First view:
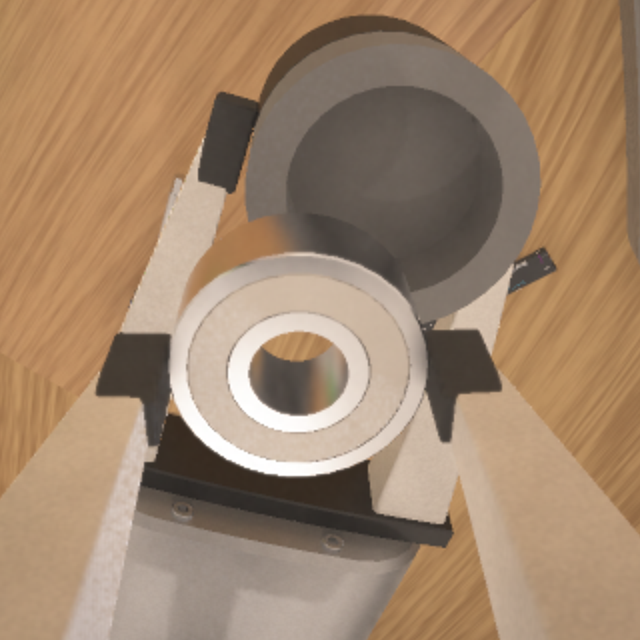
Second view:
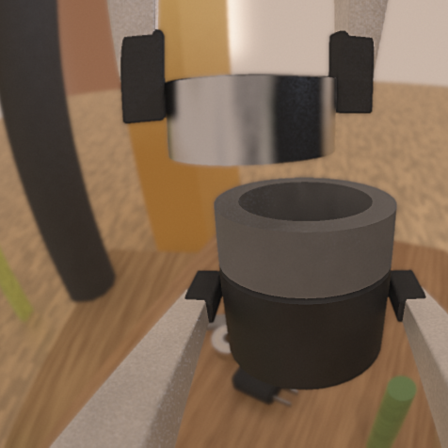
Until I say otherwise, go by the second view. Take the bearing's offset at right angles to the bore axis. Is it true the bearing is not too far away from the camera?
Yes
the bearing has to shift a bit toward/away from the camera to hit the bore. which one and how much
away, 17.6 mm
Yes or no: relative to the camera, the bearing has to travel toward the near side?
No
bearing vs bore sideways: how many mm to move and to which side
12.2 mm, right
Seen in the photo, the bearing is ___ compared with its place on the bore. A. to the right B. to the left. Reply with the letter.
B
